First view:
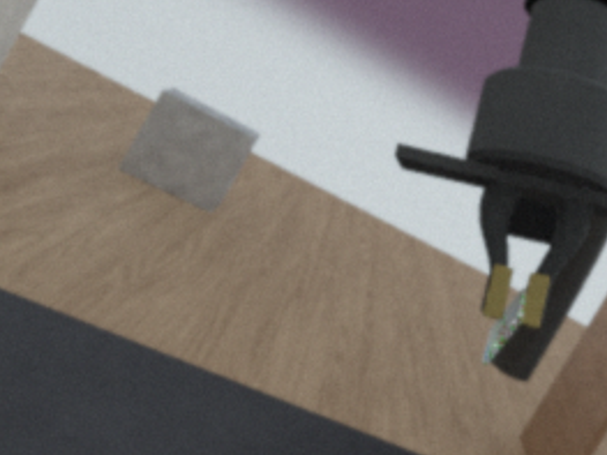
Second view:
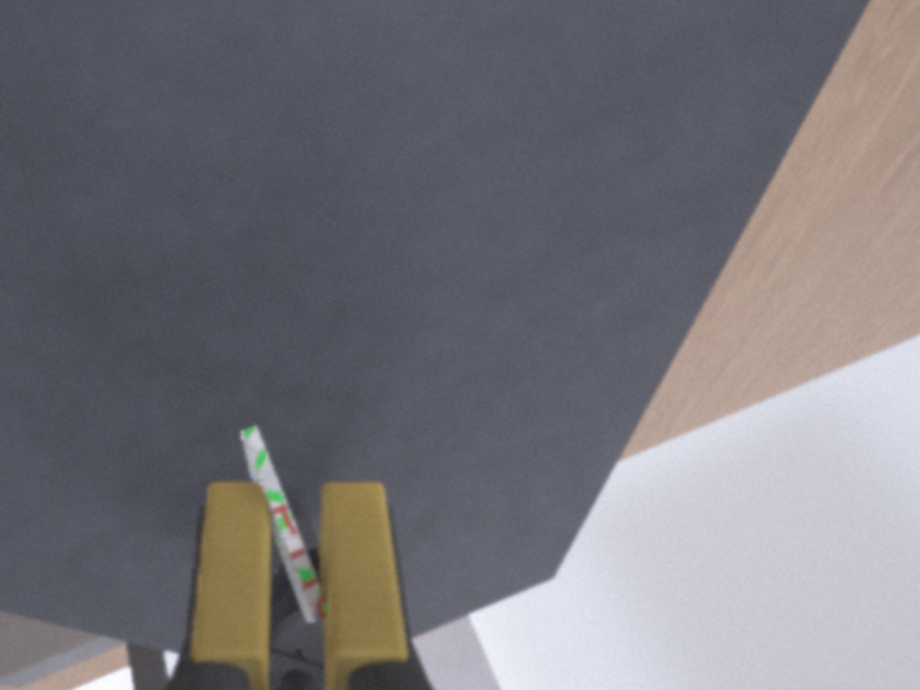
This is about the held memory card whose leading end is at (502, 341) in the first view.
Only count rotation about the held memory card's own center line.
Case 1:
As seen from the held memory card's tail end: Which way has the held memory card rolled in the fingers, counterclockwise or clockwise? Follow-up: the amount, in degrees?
23 degrees counterclockwise
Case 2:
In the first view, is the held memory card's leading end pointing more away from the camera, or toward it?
toward
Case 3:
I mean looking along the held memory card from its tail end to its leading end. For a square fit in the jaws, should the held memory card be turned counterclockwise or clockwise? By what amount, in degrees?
23 degrees clockwise
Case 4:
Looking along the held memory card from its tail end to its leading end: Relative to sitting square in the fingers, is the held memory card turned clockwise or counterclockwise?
counterclockwise
